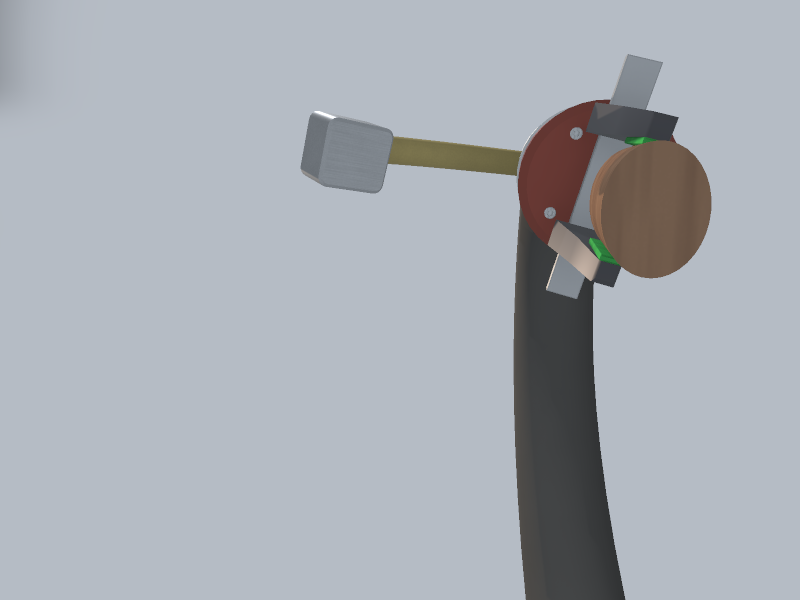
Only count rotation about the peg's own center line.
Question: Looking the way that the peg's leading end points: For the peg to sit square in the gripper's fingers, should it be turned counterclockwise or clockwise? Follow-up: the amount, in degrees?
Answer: Counterclockwise, 17 deg
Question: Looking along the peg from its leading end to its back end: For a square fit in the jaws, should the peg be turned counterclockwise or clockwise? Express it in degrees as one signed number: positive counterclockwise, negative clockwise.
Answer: -17
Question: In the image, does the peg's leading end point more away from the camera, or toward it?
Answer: Toward
